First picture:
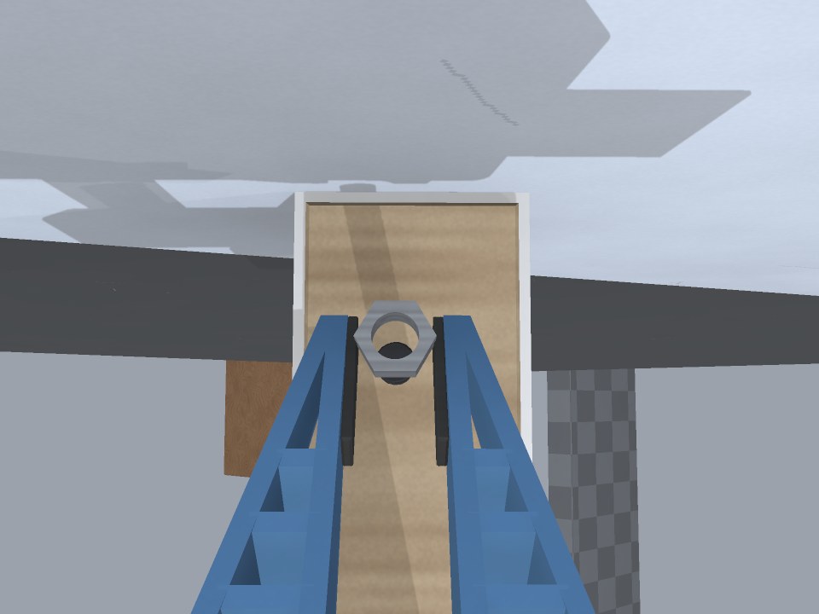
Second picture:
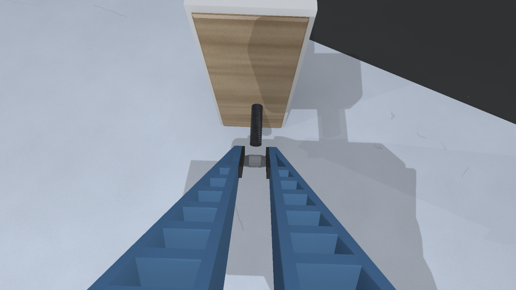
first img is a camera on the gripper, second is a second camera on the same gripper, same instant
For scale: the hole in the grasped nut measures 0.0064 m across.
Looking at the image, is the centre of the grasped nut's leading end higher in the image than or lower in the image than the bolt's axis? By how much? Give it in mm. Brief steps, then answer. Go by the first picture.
Leading end at (395, 343), bolt at (395, 362)
Gap along the axis ≈ 5.0 mm
Pushed straight on, it lands at (395, 345)
Its miss has a component of 16.5 px up in the image
Scale that way ≈ 6.94 px/mm
Offset = 16.5 / 6.94 = 2.4 mm
Answer: Higher, 2.4 mm
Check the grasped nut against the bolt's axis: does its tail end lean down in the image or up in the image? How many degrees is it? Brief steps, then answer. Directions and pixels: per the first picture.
Leading end at (395, 343)
10 mm back along its center line: (394, 327)
If it were straight, that would be at (395, 338)
The difference has a component of 11.5 px up in the image
At about 7.77 px/mm, that's 11.5 / 7.77 = 1.5 mm
Its tail end leans asin(1.5 / 10) = 9° that way, so its leading end points down in the image
Answer: Up, 9 degrees
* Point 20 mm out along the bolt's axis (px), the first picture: (394, 355)
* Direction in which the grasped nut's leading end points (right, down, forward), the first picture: [0.00, 0.25, 0.97]
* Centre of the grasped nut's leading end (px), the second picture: (255, 156)
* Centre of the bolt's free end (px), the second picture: (255, 144)
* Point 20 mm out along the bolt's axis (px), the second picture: (254, 185)
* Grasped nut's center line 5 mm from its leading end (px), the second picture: (254, 166)
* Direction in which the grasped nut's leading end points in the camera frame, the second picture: [0.03, -0.98, 0.19]
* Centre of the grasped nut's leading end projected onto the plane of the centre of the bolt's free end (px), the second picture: (255, 146)
